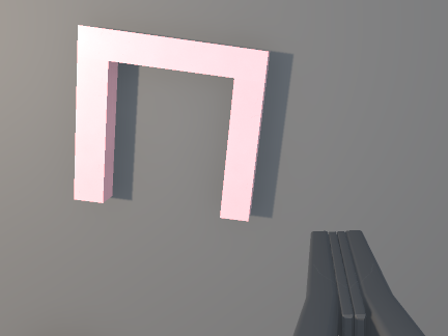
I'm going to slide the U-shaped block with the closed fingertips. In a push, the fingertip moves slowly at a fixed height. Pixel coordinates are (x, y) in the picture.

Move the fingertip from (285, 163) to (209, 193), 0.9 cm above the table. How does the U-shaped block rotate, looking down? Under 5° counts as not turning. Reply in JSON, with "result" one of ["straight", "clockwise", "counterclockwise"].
{"result": "clockwise"}
